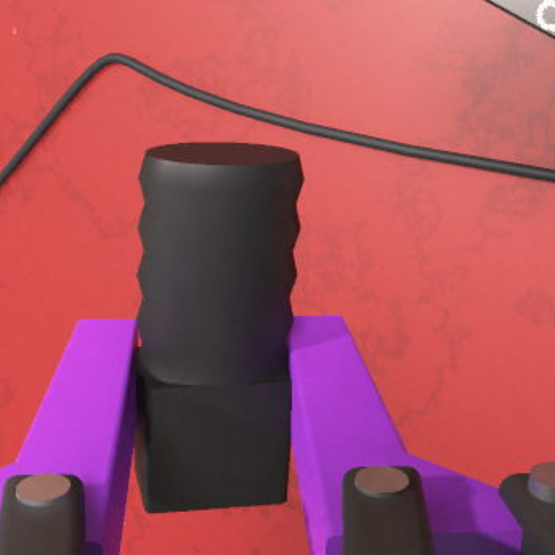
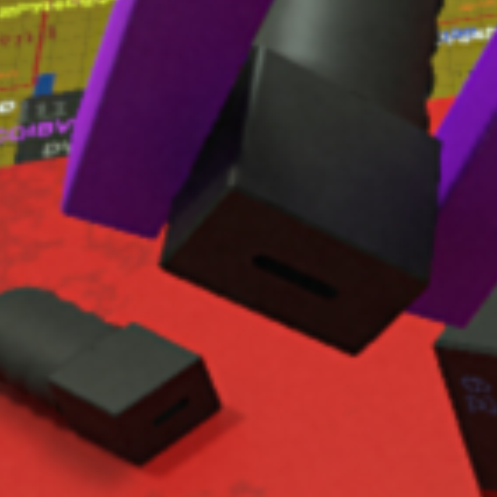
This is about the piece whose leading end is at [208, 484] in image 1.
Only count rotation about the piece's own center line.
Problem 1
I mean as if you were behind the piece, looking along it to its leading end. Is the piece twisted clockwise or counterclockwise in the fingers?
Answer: Counterclockwise
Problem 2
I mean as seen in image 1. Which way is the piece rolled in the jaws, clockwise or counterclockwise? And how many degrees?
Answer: Counterclockwise, 10 degrees
